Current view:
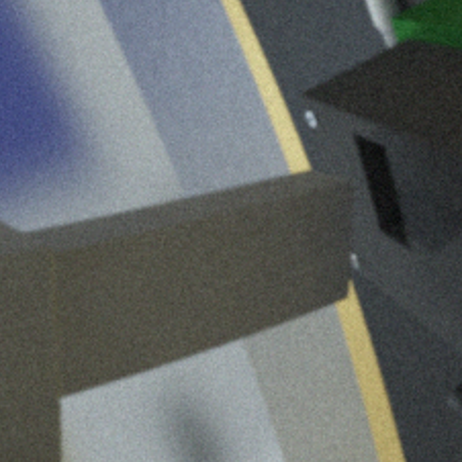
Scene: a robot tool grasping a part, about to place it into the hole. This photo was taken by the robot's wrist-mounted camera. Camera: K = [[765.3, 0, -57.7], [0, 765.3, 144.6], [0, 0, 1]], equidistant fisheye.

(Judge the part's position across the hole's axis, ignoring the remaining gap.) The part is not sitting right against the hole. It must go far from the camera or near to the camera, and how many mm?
Far from the camera, by 4.1 mm.
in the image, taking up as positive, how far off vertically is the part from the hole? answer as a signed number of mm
-2.4 mm
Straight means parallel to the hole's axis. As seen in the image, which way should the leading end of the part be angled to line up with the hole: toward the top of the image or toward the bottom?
top
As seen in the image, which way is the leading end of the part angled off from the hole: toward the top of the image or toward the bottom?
bottom
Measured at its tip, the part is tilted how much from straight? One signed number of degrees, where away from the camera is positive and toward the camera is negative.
+28°
